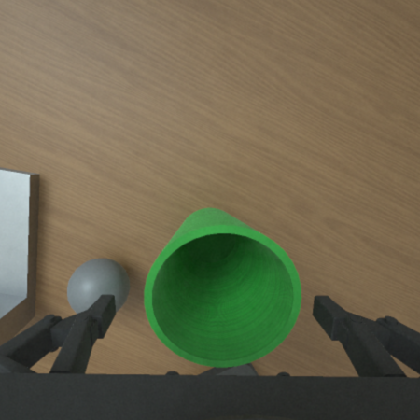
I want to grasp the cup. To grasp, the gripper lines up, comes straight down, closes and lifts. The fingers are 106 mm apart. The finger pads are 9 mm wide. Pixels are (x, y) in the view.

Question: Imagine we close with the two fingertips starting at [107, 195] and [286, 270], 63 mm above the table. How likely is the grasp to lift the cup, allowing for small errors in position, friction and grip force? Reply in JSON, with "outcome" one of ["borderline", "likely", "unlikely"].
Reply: {"outcome": "borderline"}
